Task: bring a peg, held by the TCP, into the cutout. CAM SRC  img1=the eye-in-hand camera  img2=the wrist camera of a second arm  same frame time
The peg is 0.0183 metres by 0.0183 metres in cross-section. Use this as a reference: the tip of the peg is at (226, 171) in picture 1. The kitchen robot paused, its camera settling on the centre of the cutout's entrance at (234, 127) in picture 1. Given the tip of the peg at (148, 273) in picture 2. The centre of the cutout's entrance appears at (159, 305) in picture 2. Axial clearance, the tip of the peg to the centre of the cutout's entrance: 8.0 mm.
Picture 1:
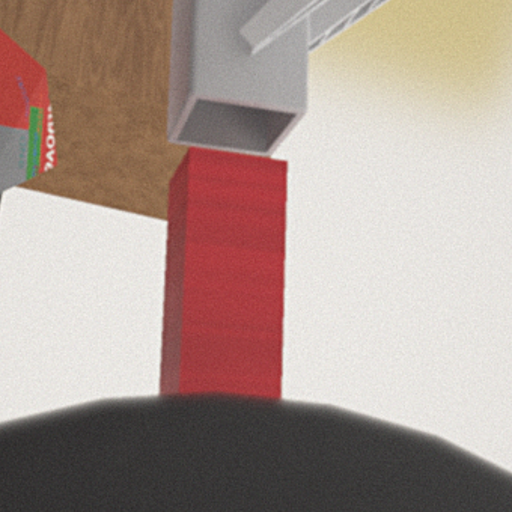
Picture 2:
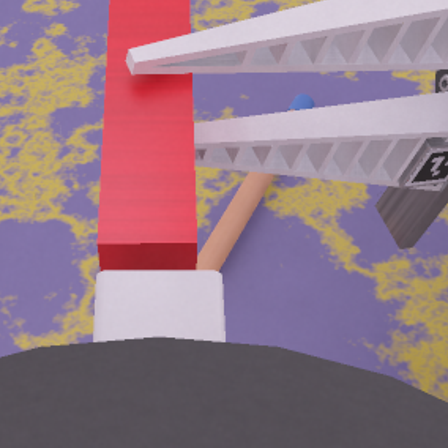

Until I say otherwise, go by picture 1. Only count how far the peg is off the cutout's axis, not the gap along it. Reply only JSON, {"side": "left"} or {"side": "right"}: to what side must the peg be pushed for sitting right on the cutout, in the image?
{"side": "right"}
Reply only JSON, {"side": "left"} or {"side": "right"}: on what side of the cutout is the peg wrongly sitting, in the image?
{"side": "left"}
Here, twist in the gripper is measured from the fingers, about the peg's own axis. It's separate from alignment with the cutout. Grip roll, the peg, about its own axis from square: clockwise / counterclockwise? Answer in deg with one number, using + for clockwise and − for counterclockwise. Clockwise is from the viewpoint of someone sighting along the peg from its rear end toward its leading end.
15
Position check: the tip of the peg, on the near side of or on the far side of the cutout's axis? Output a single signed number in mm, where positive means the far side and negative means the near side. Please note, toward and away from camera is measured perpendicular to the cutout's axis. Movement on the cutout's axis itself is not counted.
1.8
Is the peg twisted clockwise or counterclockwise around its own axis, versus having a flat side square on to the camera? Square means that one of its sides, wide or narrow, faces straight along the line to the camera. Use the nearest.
Clockwise
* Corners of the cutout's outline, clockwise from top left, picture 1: (197, 98), (297, 113), (266, 153), (176, 140)
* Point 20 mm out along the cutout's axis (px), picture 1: (231, 229)
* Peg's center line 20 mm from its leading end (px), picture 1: (222, 274)
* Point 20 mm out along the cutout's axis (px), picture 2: (159, 223)
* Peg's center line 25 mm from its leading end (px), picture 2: (149, 177)
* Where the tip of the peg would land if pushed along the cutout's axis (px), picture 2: (148, 308)
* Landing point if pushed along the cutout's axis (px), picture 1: (227, 131)
